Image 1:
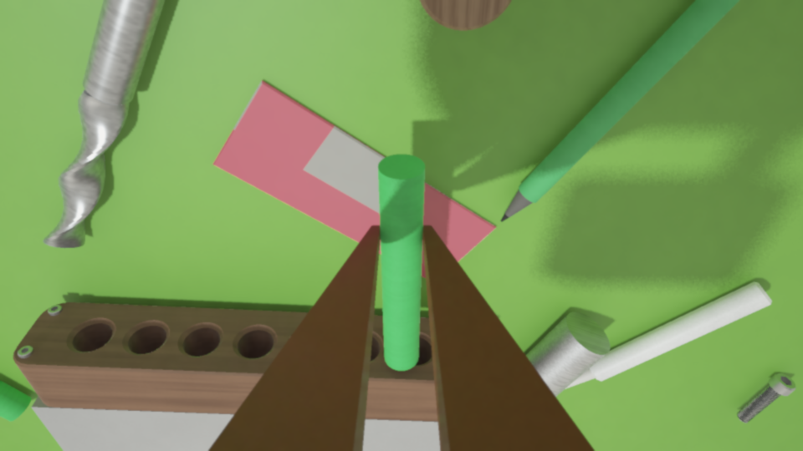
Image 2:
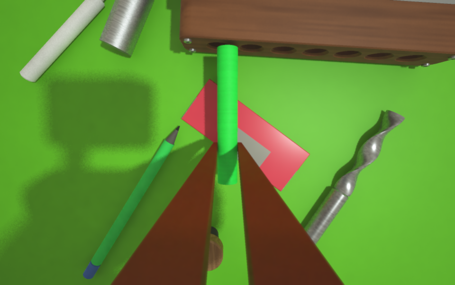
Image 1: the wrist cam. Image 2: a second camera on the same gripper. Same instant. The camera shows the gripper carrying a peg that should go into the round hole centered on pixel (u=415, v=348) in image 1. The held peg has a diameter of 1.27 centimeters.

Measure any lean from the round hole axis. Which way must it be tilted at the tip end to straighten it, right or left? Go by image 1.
left
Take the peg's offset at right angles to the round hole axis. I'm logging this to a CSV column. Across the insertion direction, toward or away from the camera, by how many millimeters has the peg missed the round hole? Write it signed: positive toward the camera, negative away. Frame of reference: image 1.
5.9
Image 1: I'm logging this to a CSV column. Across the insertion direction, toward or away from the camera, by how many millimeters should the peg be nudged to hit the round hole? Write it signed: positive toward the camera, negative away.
-5.9
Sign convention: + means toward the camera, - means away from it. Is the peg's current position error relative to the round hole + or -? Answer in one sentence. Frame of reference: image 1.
The error is +.
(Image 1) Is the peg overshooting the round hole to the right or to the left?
left
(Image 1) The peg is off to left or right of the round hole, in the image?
Left
